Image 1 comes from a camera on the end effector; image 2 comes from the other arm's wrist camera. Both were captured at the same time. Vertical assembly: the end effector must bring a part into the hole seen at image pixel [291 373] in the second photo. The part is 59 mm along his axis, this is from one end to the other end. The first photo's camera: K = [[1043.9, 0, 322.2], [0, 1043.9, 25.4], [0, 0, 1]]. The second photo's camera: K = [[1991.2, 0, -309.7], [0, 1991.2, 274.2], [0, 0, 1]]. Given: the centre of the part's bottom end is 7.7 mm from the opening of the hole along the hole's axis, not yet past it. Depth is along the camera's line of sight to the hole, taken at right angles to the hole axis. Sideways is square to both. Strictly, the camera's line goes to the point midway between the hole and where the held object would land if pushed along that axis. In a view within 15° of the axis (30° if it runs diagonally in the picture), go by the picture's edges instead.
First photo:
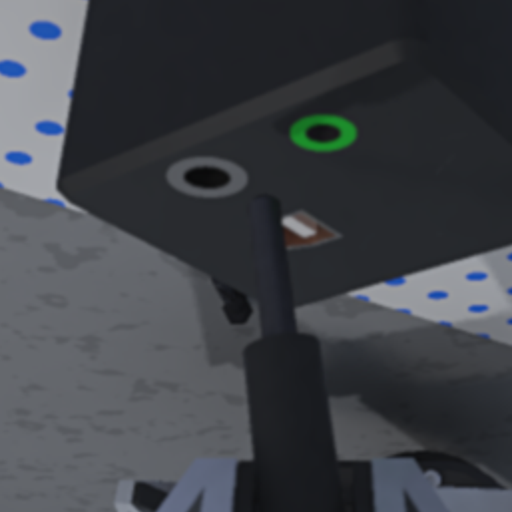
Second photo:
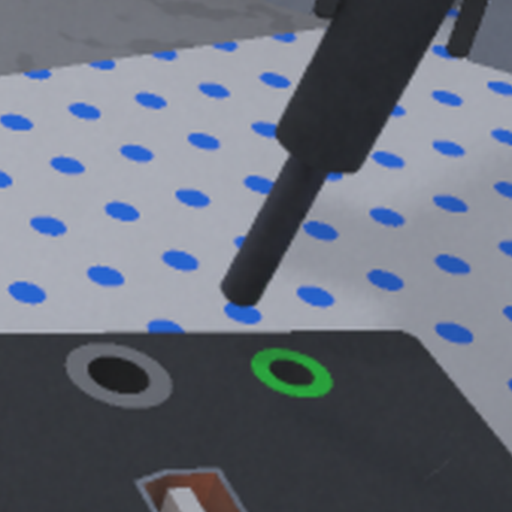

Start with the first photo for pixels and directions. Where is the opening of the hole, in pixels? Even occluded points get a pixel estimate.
(323, 133)

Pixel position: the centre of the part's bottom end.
(263, 200)

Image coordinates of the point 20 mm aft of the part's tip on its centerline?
(283, 366)

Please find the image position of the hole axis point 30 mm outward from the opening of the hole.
(323, 382)

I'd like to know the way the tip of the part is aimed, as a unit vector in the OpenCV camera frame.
[-0.15, -0.78, 0.61]

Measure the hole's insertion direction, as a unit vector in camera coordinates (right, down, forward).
[0.00, -0.79, 0.61]

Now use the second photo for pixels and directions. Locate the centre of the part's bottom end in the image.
(236, 297)

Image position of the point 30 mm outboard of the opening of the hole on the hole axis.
(386, 108)

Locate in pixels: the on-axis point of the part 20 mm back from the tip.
(327, 129)

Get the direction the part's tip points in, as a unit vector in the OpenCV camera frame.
[-0.26, 0.77, 0.58]

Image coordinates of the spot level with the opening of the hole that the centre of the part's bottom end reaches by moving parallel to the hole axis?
(215, 361)

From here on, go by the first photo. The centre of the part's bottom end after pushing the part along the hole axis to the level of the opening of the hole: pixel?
(265, 144)

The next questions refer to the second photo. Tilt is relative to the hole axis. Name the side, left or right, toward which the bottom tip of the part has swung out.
left

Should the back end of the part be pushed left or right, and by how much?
Left, 8°

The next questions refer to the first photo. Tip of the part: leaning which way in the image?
Left

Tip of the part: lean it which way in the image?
Right
